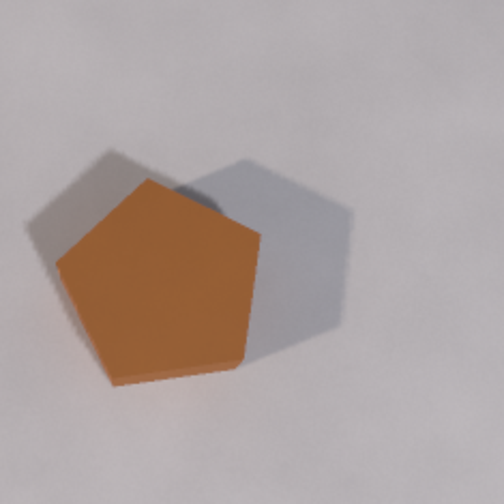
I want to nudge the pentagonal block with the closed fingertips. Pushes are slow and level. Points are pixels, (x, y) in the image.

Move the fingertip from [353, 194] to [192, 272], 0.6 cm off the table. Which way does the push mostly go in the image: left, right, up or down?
left

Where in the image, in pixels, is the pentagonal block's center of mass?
[162, 288]

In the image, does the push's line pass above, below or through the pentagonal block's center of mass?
Through it

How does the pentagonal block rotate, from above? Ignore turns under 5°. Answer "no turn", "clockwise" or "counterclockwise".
no turn
